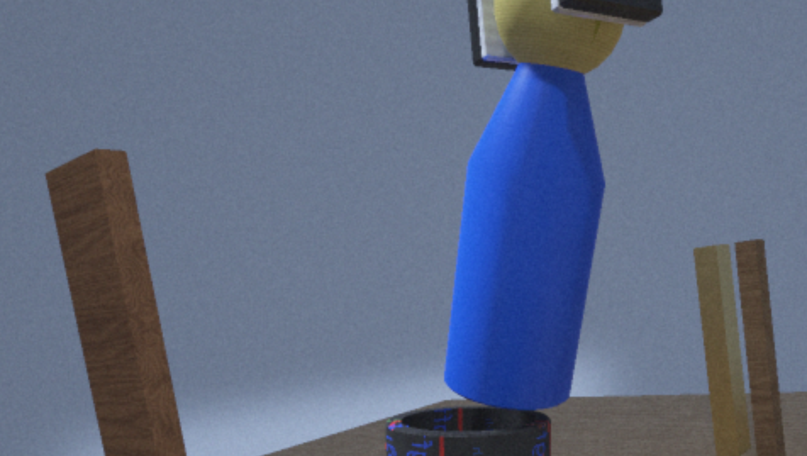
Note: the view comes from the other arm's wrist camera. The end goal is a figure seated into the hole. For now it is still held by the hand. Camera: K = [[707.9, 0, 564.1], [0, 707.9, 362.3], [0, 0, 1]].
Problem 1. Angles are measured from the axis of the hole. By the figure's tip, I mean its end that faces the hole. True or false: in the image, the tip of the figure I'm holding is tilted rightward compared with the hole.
False
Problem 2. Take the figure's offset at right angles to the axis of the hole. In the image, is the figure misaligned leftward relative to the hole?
No
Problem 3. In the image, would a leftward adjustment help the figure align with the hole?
Yes
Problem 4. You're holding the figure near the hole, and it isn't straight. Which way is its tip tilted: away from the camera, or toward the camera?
away
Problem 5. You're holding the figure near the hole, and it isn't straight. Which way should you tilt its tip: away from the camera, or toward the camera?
toward
